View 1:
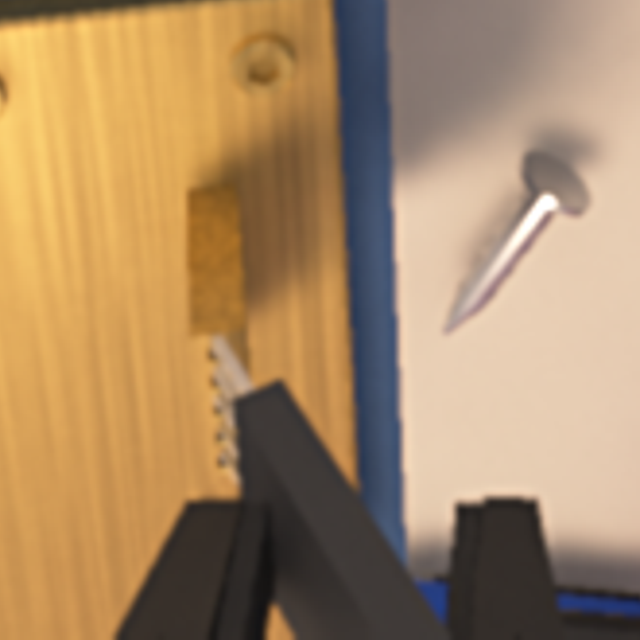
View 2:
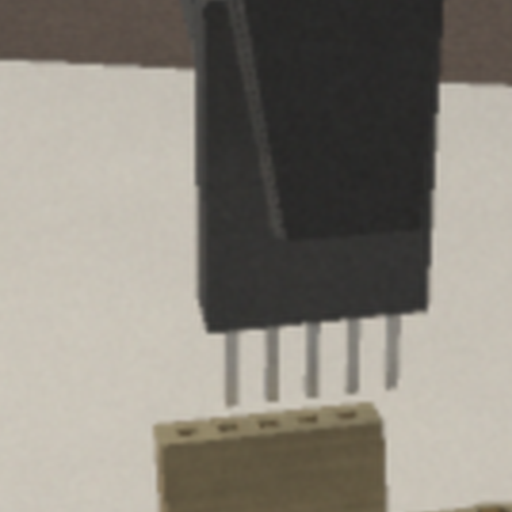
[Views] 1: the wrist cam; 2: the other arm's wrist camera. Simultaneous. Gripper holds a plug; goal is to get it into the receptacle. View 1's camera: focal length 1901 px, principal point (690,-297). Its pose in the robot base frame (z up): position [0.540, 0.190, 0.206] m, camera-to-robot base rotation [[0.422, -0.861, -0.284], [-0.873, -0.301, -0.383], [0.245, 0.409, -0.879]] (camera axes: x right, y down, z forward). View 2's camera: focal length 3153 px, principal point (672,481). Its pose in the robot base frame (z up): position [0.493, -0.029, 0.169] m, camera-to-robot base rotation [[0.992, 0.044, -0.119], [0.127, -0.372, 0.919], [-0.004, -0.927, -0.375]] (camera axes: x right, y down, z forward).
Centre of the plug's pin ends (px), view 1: (220,396)
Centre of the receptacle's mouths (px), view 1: (223,410)
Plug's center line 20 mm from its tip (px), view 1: (344,599)
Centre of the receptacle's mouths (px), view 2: (268,423)
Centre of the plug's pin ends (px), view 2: (311,394)
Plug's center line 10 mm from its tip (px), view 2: (313,270)
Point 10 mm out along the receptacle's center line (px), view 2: (260,272)
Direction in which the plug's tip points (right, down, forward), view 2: [-0.09, 0.74, 0.67]
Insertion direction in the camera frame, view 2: [0.00, 0.93, 0.37]
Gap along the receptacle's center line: 1.6 mm
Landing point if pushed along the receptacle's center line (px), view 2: (312,418)
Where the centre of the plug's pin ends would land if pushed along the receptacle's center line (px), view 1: (220,380)

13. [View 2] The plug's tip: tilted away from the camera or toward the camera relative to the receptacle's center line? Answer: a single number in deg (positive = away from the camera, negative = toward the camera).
20

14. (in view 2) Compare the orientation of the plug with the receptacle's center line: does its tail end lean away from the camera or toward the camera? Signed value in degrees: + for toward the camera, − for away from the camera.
20

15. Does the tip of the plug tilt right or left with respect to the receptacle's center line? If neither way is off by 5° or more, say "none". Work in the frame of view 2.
none

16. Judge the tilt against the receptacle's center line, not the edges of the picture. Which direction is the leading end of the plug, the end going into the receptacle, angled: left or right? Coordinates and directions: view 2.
left
